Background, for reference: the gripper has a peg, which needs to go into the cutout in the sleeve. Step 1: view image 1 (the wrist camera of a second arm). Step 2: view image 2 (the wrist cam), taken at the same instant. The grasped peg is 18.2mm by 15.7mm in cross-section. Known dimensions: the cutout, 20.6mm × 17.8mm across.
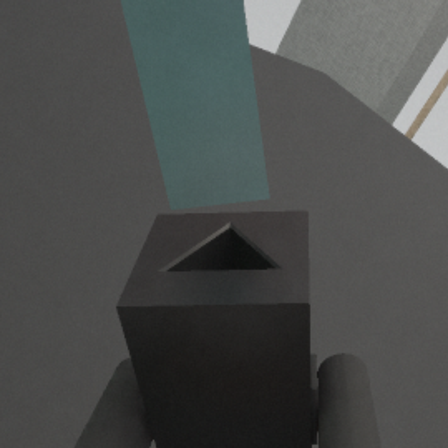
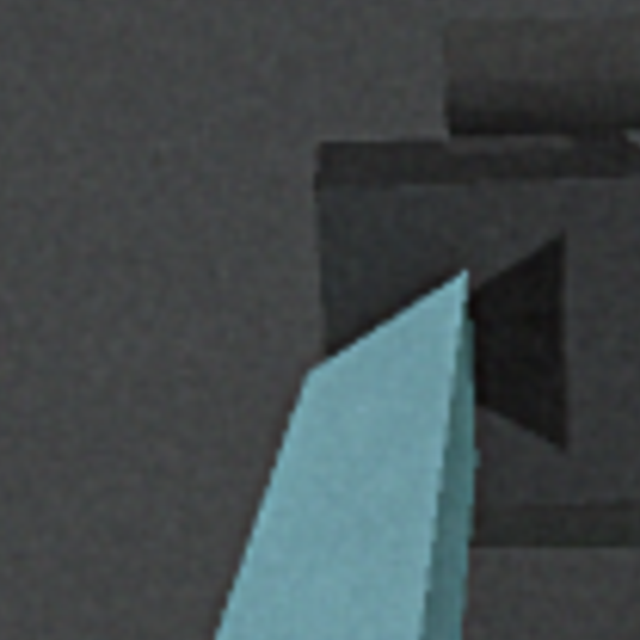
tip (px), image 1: (223, 195)
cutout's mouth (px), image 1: (223, 252)
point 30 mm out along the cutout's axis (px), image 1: (200, 68)
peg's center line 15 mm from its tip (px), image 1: (206, 107)
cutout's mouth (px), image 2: (502, 349)
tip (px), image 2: (416, 370)
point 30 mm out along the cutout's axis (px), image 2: (528, 415)
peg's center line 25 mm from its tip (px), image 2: (401, 452)
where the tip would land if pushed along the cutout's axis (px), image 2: (413, 355)
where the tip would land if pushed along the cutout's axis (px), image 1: (227, 231)
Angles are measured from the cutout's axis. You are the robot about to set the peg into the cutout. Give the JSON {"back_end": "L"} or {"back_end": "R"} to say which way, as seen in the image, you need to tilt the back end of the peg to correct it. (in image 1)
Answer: {"back_end": "R"}
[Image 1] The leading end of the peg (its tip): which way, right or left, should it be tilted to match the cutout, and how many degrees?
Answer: Left, 3.7°
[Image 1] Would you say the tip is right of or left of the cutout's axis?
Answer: right
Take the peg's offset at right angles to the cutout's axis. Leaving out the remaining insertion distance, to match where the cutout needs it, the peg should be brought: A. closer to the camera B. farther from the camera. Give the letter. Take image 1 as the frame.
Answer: A
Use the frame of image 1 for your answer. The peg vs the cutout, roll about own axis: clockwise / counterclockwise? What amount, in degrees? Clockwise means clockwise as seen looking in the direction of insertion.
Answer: counterclockwise, 1.0°
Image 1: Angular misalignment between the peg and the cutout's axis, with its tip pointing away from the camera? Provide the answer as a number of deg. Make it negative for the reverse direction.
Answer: -6.0
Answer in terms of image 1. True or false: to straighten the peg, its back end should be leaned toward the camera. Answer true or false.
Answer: true
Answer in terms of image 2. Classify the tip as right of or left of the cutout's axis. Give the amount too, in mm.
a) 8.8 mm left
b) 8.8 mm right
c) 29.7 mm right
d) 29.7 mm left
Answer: a
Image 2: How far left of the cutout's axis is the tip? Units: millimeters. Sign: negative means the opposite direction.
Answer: 8.8
